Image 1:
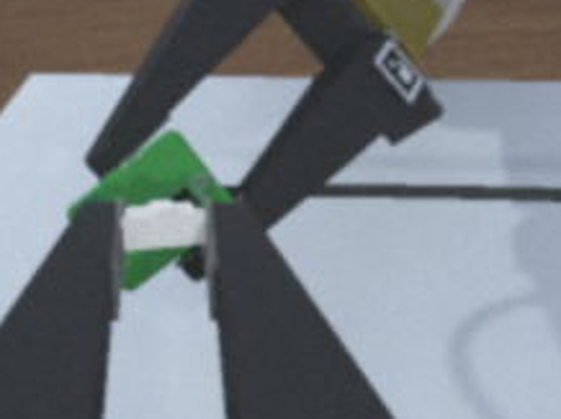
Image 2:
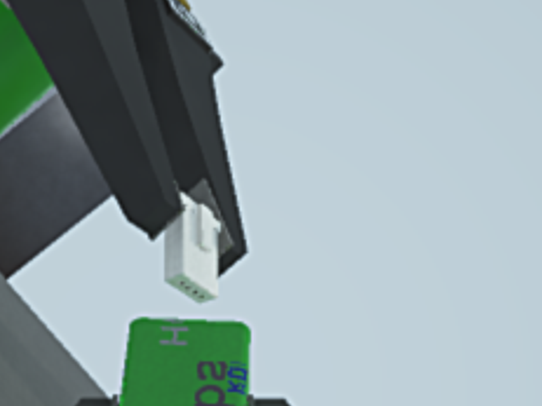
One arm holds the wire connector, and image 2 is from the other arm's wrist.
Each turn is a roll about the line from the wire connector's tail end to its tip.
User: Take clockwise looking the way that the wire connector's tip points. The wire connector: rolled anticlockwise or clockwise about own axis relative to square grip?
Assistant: Anticlockwise
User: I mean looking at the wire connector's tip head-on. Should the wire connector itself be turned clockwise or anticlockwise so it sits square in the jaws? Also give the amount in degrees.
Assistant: Anticlockwise, 5 degrees
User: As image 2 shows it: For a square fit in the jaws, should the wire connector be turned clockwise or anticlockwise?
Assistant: Anticlockwise
